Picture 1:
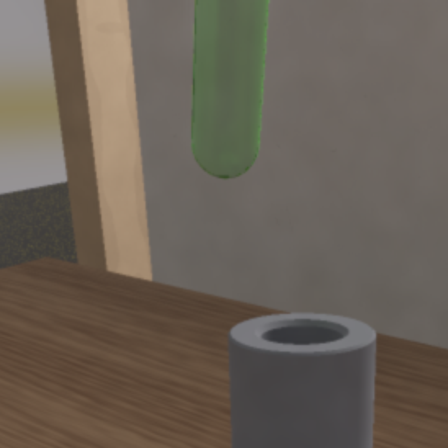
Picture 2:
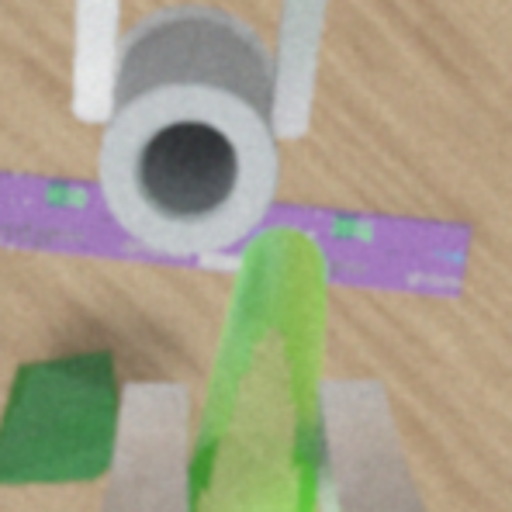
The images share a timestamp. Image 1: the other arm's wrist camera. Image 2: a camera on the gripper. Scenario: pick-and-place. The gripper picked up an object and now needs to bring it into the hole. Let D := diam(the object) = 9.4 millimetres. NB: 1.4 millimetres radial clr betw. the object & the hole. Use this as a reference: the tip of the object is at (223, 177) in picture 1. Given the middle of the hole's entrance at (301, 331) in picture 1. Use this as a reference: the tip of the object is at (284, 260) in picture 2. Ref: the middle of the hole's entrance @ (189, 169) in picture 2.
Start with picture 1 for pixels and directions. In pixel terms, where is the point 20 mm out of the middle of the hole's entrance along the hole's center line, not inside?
(301, 190)
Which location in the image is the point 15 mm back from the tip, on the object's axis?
(229, 61)
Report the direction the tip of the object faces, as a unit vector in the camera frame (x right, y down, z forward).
[-0.08, 0.86, 0.49]
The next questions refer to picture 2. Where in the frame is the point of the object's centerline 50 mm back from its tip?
(266, 387)
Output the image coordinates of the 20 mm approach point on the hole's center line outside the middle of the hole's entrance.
(189, 222)
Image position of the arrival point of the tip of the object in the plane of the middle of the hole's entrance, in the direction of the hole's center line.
(276, 201)
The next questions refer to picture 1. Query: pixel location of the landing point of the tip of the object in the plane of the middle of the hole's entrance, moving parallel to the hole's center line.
(228, 326)
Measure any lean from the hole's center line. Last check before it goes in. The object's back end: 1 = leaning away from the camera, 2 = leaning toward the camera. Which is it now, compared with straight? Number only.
2
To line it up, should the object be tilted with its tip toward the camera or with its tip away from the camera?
Tilt it 7° with its tip toward the camera.
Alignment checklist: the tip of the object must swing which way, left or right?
right
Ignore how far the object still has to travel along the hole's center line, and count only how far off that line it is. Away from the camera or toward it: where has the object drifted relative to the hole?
Away from it
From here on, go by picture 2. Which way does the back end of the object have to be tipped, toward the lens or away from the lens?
Away from the lens
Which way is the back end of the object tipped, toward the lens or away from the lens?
Toward the lens
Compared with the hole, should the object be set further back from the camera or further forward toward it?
Further forward
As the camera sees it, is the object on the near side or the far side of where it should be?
the far side
